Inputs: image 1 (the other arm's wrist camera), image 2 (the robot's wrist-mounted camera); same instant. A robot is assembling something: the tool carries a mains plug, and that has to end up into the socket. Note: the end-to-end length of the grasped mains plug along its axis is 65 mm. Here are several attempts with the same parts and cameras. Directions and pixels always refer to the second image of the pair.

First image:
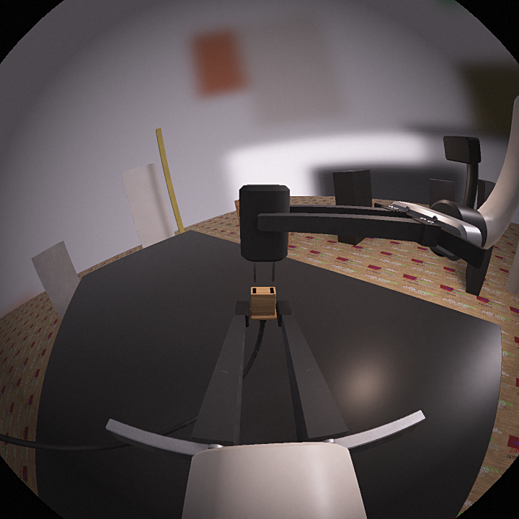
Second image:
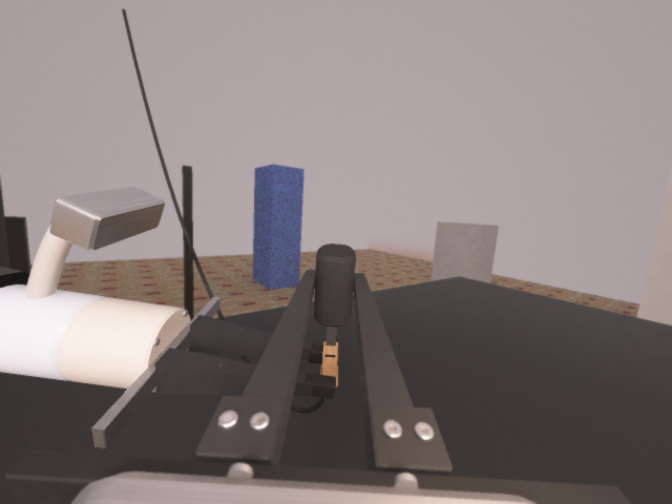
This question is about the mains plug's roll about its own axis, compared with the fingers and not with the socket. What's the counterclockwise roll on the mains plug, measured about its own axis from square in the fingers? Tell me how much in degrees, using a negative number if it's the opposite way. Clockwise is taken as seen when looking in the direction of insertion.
0
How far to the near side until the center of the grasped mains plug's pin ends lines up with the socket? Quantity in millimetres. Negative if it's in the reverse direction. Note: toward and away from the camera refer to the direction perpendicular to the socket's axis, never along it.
-0.4
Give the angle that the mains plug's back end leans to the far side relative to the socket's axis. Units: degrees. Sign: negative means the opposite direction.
0
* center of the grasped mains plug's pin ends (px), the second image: [331, 339]

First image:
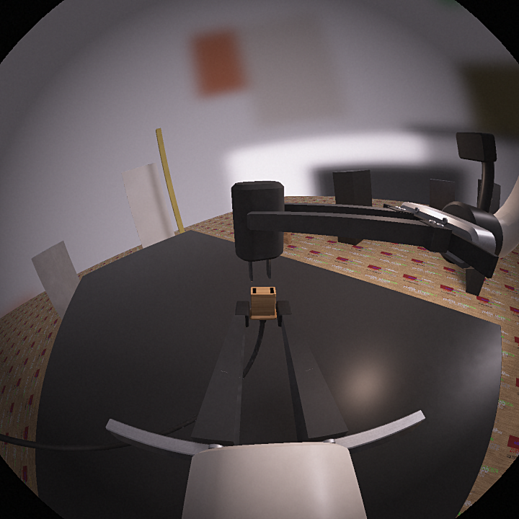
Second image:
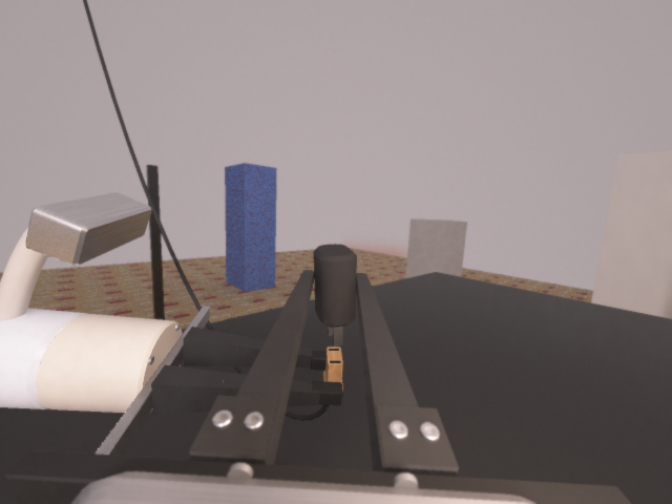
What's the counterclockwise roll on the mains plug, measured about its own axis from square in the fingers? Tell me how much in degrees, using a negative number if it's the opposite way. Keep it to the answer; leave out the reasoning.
18
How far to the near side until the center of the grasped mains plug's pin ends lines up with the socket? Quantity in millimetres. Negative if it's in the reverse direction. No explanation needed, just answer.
2.3
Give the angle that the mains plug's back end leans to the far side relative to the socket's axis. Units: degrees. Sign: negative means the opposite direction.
1
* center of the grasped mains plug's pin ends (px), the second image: [335, 340]

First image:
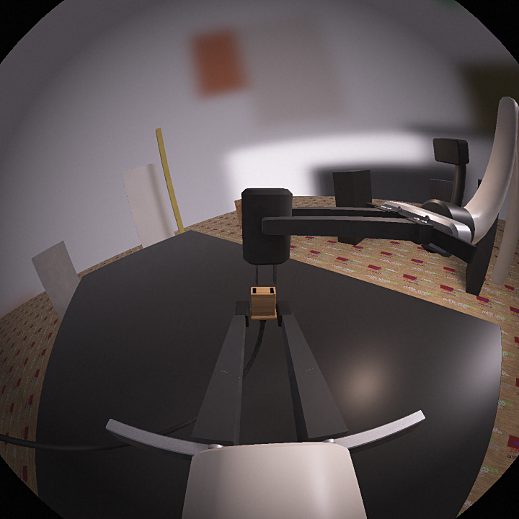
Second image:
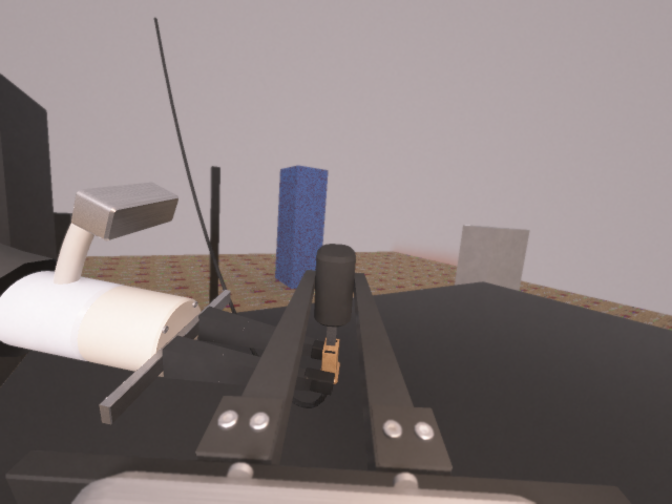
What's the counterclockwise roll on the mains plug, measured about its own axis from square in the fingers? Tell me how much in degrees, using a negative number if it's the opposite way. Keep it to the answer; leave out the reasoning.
0
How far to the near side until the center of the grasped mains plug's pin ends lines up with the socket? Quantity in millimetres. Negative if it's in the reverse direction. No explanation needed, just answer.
-1.6
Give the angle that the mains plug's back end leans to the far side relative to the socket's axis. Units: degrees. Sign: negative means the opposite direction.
0
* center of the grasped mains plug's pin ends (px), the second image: [331, 339]

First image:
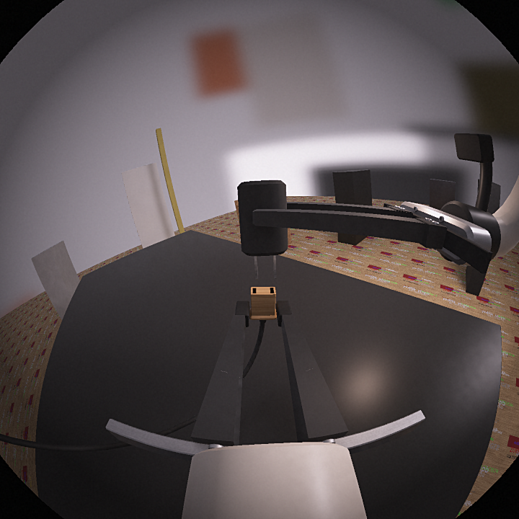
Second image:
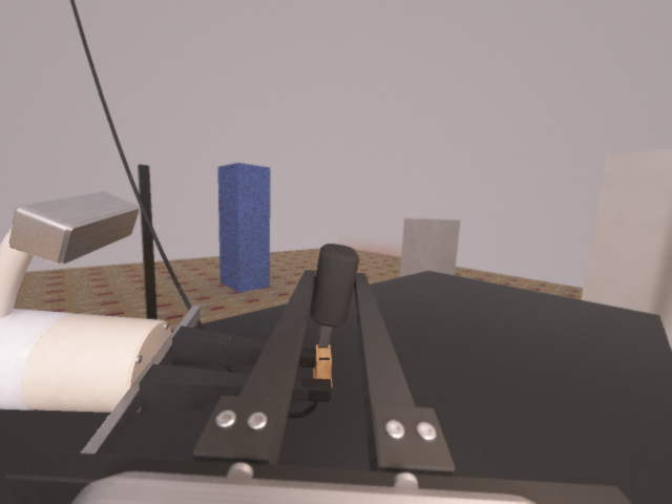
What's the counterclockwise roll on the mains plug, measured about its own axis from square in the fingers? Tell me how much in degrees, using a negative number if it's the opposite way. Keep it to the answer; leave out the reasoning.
5
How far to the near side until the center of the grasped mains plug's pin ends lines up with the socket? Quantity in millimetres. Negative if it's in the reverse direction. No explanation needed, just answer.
-1.9
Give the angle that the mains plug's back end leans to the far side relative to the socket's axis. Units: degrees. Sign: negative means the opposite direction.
3
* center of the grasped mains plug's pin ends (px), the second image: [323, 340]
